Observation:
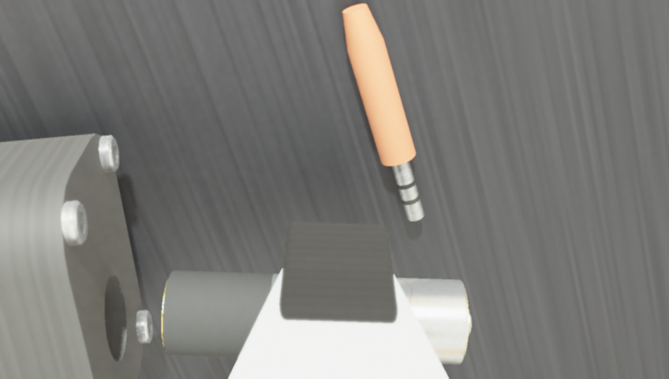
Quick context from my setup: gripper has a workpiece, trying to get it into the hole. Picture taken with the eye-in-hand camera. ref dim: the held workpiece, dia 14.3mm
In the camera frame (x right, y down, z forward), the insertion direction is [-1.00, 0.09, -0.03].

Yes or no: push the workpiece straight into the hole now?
No. Swing the workpiece's back end 7° up in the image, pivoting on its leading end. Move the workpiece 5 mm farther from the camera. Then guide it straight in.
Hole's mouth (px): [116, 317]
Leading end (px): [169, 312]
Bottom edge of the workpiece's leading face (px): [166, 355]
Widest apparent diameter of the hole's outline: 87 px
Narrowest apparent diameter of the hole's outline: 22 px
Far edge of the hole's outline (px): [126, 316]
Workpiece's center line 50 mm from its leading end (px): [461, 321]
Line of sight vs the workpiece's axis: 80°
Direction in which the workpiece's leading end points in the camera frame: [-1.00, -0.03, -0.02]
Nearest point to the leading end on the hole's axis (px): [175, 312]
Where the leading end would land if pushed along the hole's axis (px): [108, 318]
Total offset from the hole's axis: 5 mm
